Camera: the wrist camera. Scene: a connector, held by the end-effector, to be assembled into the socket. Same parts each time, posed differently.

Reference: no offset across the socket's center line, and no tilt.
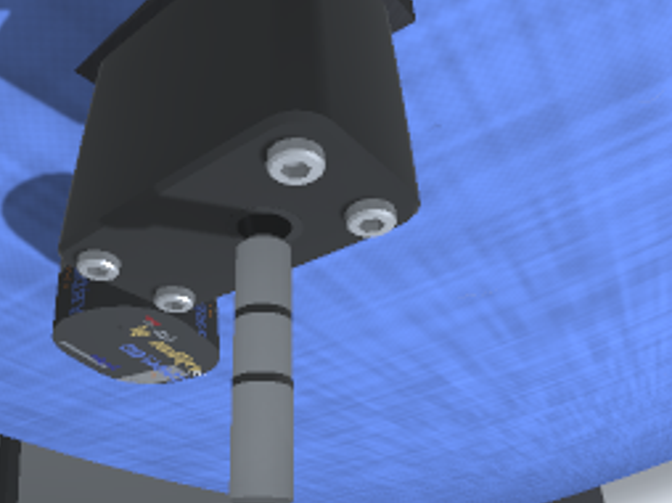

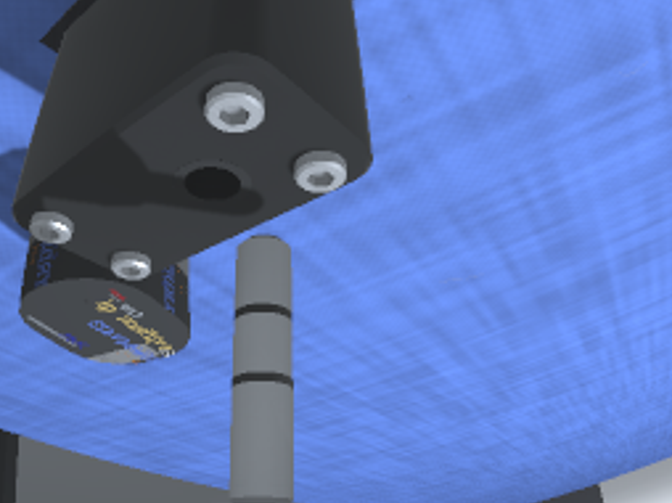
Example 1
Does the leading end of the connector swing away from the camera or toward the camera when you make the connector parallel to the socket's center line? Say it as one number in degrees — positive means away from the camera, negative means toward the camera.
0

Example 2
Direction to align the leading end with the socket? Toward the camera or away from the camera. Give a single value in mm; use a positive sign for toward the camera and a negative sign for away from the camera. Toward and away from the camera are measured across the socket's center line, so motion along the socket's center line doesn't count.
4

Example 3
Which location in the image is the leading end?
(264, 243)

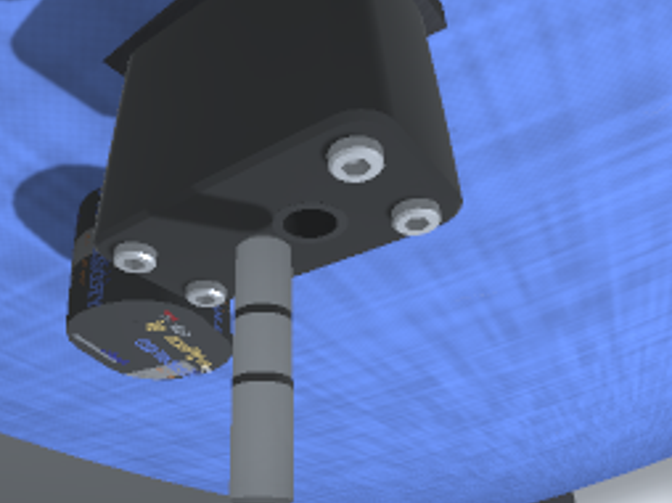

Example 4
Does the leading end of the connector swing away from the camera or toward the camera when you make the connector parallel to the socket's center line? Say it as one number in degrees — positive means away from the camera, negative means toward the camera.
0

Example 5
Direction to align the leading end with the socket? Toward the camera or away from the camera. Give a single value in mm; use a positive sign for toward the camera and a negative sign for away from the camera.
-1

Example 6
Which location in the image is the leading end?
(264, 243)

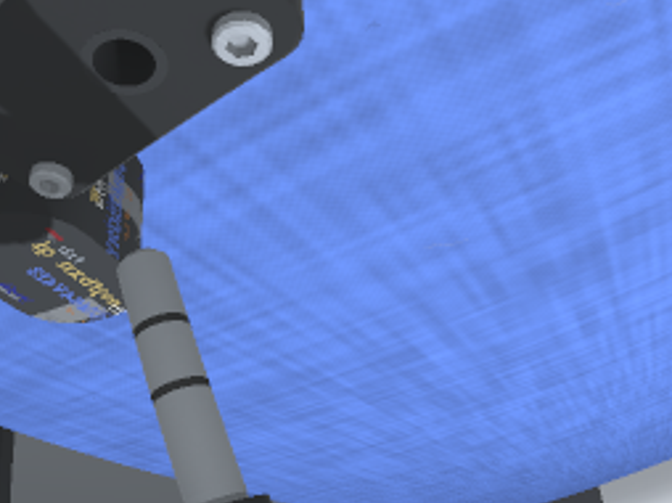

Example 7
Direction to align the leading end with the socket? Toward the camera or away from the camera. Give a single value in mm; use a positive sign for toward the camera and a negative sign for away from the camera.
19

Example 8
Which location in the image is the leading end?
(141, 259)

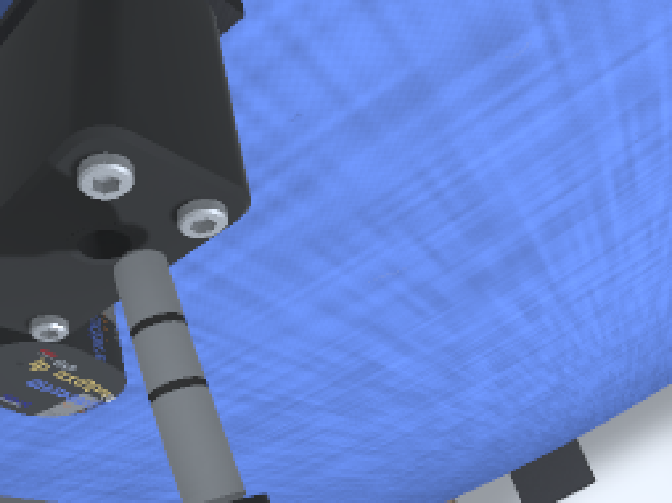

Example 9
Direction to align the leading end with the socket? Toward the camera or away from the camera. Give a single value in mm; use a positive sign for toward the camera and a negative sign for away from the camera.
-1

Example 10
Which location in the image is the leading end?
(137, 259)

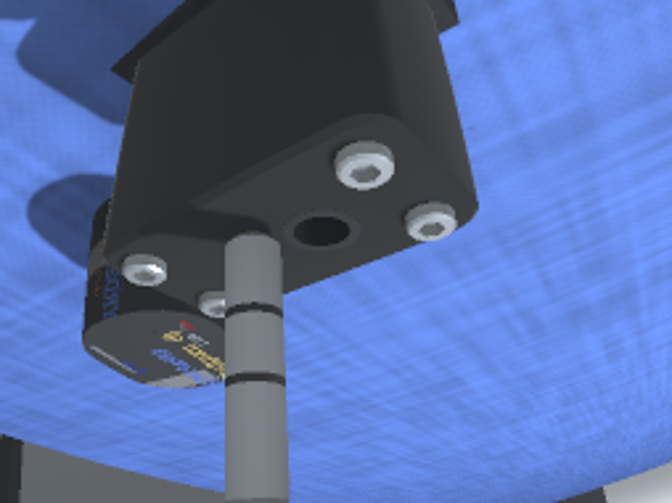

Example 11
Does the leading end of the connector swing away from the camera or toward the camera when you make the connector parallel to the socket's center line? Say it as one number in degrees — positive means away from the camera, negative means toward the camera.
1

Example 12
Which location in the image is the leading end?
(252, 241)

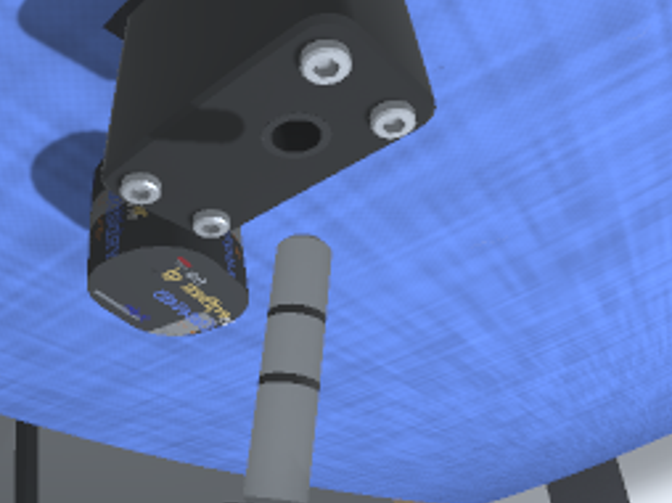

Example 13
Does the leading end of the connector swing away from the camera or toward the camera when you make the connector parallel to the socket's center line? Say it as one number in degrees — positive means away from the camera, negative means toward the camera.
0

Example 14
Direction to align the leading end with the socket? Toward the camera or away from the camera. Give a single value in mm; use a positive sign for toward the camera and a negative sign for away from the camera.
0

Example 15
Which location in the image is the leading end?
(305, 243)

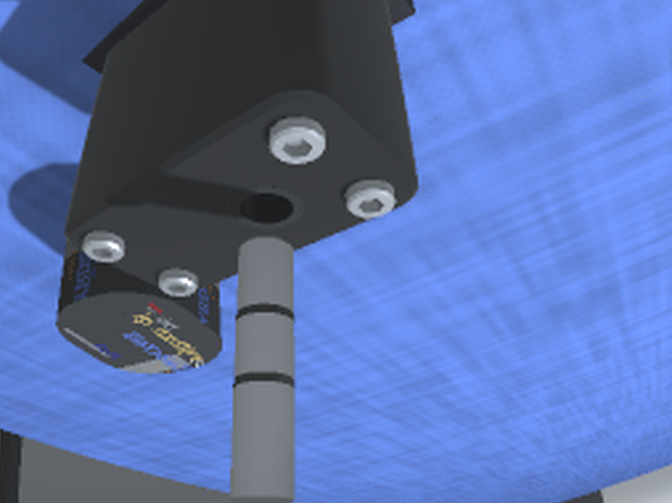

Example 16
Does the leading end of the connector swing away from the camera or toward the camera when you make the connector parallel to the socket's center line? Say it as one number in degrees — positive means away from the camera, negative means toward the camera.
0

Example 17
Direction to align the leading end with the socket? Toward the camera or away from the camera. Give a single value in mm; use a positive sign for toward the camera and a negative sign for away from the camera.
0

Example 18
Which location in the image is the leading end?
(266, 244)
